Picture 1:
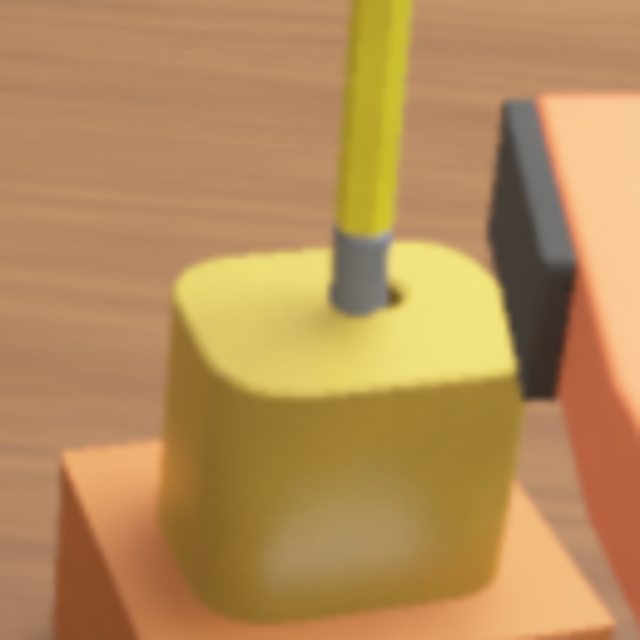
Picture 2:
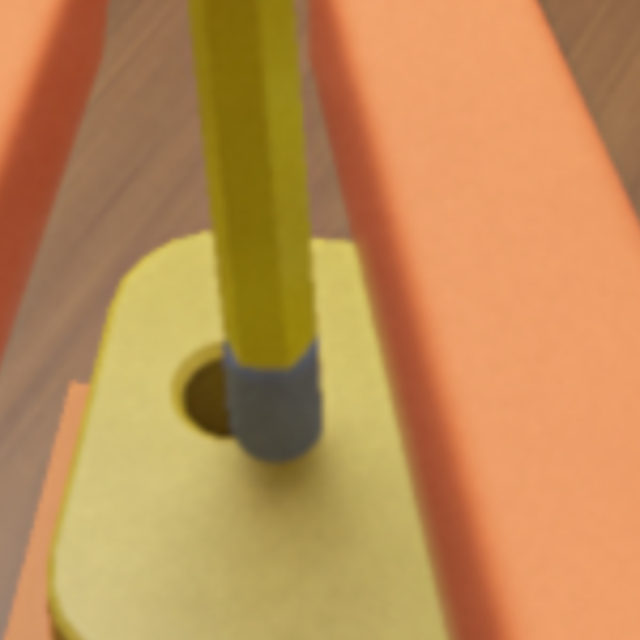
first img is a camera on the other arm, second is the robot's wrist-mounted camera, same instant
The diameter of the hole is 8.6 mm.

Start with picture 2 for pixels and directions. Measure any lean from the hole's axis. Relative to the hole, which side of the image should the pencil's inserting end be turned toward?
Left
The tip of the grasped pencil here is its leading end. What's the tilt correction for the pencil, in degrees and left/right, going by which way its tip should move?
4° left
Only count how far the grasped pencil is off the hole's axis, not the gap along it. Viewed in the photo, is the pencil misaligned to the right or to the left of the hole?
Right
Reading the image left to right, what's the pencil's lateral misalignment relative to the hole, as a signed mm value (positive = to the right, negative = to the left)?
+3.7 mm
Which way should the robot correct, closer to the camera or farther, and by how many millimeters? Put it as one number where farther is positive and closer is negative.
+4.4 mm
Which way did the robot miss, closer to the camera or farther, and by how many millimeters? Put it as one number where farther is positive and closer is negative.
-4.4 mm
